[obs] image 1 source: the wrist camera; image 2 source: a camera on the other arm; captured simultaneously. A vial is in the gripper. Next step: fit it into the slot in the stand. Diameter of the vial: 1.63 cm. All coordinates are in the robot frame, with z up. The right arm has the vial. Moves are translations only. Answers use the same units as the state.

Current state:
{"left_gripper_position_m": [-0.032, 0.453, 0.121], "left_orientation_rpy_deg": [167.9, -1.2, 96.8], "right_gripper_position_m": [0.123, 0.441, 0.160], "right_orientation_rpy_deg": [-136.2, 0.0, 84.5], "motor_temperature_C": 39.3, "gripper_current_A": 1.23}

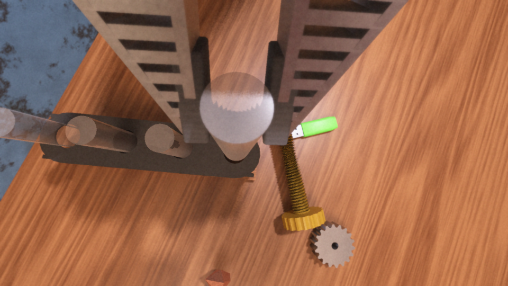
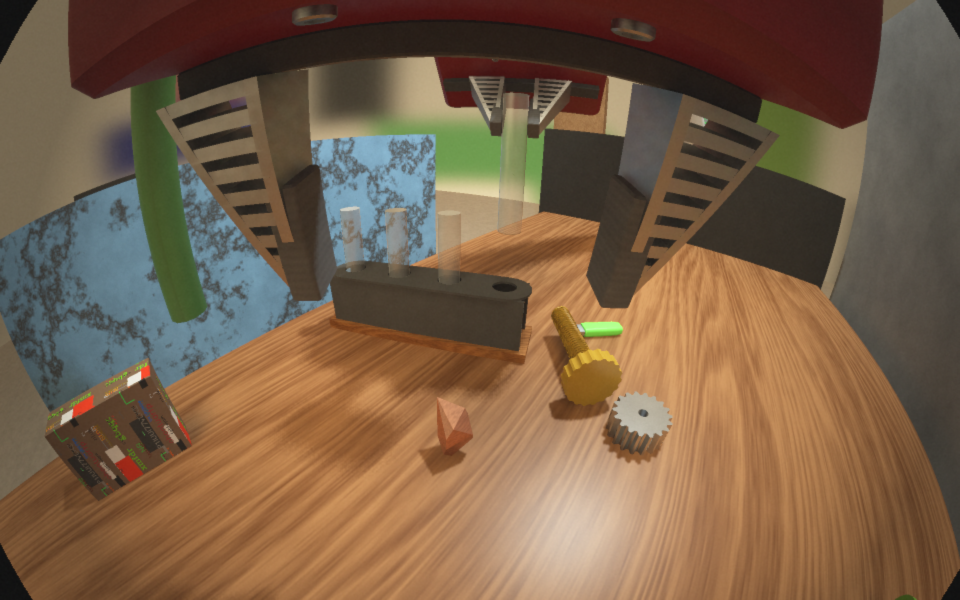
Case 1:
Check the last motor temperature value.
39.3 C
